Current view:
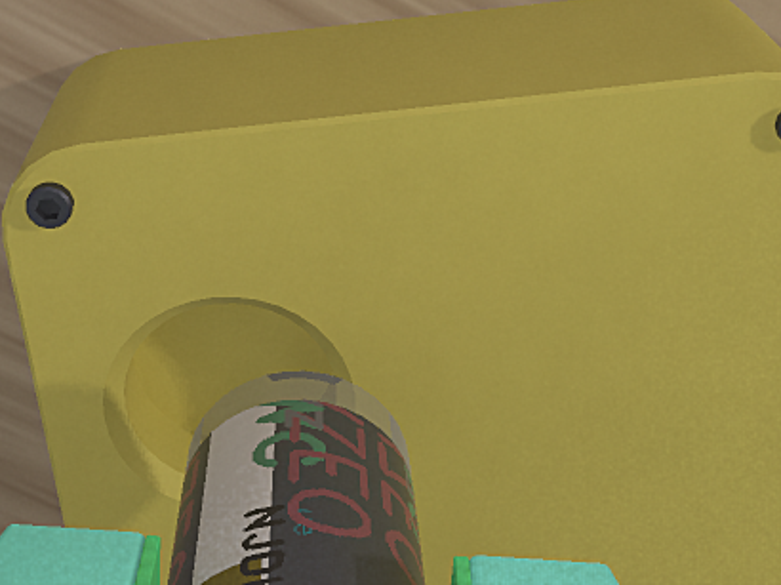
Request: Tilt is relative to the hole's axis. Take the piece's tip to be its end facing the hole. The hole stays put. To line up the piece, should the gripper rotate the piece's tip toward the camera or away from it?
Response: Rotate the tip 3° toward the camera.
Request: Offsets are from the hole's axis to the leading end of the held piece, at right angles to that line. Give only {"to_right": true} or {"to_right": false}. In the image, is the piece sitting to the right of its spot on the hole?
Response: {"to_right": true}
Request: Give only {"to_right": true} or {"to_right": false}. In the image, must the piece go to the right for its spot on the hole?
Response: {"to_right": false}
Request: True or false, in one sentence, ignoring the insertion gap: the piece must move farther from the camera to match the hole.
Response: True, it must move farther from the camera.
